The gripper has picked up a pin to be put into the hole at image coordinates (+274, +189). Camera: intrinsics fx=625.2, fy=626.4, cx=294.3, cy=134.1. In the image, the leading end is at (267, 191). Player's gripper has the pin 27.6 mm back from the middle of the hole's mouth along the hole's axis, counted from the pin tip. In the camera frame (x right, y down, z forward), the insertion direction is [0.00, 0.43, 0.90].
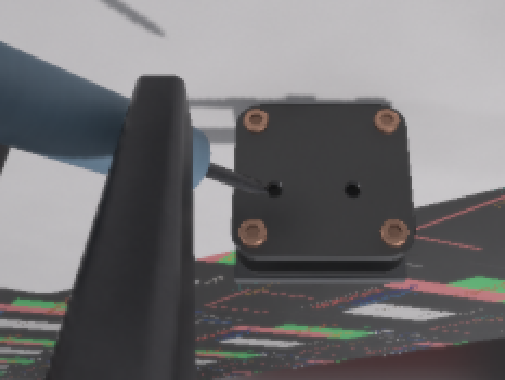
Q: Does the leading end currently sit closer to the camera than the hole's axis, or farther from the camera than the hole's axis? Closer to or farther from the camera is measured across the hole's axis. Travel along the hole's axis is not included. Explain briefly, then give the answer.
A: Leading end at (267, 191), hole at (274, 189)
Gap along the axis ≈ 27.6 mm
Pushed straight in, it lands at (272, 230)
Its miss has a component of 40.9 px closer to the camera
Scale that way ≈ 3.9 px/mm
Offset = 40.9 / 3.9 = 10.5 mm
So: Closer

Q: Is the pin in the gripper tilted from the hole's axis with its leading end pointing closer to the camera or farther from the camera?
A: Farther

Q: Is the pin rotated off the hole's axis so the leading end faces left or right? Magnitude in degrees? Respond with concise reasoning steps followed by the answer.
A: Leading end at (267, 191)
50 mm back along its center line: (66, 118)
If it were straight, that would be at (252, 58)
The difference has a component of 198.0 px left
At about 7.59 px/mm, that's 198.0 / 7.59 = 26.1 mm
Its back end leans asin(26.1 / 50) = 31° that way, so its leading end points right
So: Right, 31°

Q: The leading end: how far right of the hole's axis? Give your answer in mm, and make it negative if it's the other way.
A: -1.5
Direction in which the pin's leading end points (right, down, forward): [0.51, 0.27, 0.81]
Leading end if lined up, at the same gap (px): (270, 143)
